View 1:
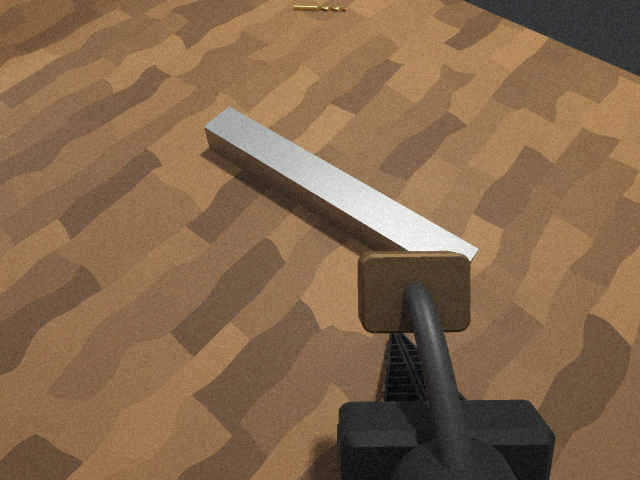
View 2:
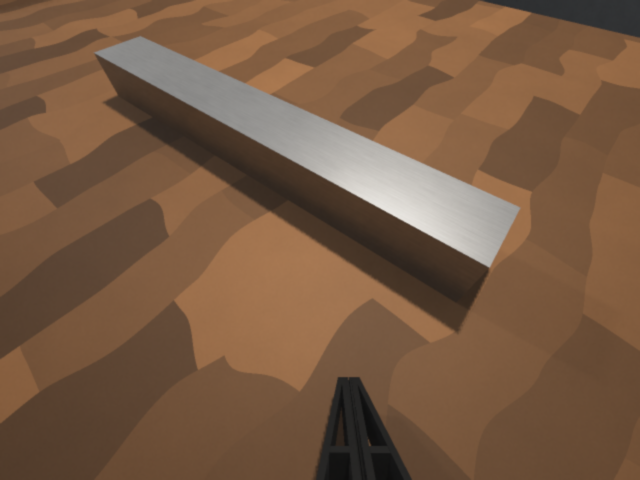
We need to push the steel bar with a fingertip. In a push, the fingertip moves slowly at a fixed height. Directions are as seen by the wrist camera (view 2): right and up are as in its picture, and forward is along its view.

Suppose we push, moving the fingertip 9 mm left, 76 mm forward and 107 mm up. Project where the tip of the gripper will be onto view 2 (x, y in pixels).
[321, 148]

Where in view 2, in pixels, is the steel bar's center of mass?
[256, 134]

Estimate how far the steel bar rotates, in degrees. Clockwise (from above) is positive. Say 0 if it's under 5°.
-18
